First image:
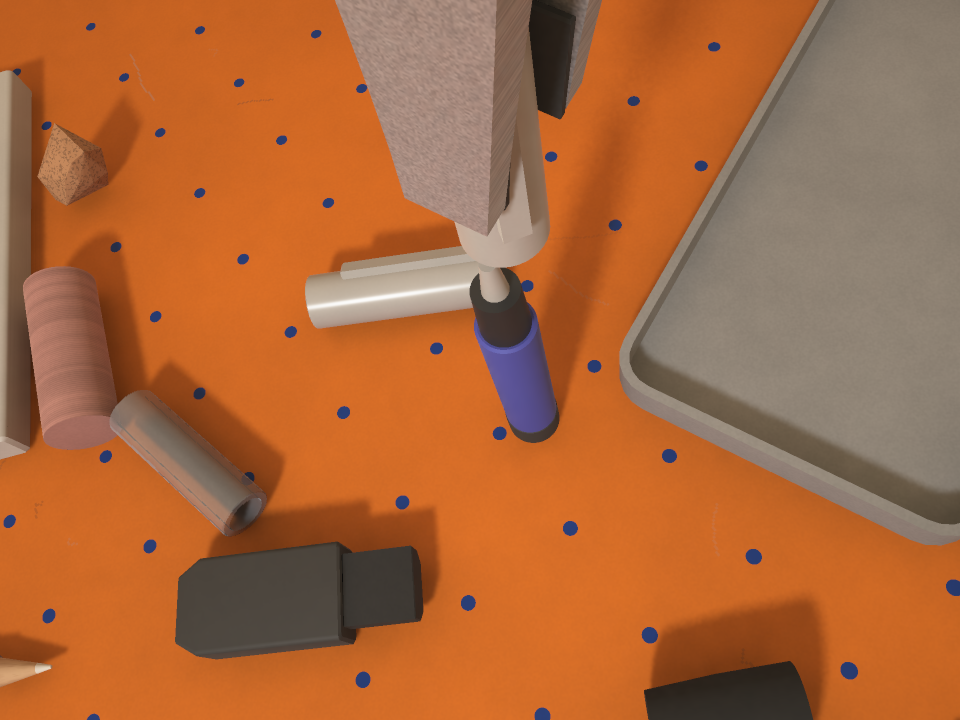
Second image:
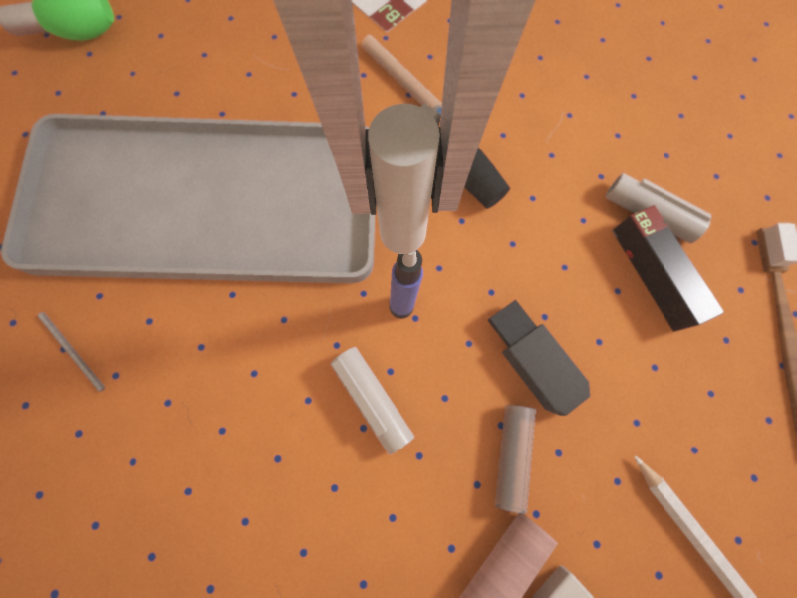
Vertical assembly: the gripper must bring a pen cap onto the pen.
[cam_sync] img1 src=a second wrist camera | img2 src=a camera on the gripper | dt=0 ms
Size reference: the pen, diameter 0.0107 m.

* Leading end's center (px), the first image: (504, 229)
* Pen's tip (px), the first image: (487, 264)
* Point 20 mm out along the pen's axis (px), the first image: (468, 199)
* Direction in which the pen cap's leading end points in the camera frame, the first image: [0.14, 0.42, 0.90]
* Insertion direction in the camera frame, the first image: [0.16, 0.39, 0.91]
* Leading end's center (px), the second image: (402, 232)
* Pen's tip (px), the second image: (411, 250)
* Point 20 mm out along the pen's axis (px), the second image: (415, 226)
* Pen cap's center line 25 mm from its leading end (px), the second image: (403, 196)
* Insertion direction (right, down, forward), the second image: [-0.03, 0.24, 0.97]
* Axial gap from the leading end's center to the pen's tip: 8.6 mm
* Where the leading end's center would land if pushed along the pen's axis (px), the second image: (401, 242)
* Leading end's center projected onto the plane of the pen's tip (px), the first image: (510, 255)
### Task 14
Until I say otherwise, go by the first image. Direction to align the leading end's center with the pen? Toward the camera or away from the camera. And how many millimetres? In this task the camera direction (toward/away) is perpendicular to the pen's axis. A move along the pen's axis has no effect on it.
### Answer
Toward, 0.5 mm
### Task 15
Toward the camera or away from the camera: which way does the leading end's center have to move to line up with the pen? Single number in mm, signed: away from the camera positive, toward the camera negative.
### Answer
-0.5
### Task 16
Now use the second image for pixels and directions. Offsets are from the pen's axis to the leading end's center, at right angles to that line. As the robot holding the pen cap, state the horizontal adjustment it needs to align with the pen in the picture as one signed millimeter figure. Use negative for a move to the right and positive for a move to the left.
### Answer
-3.6 mm
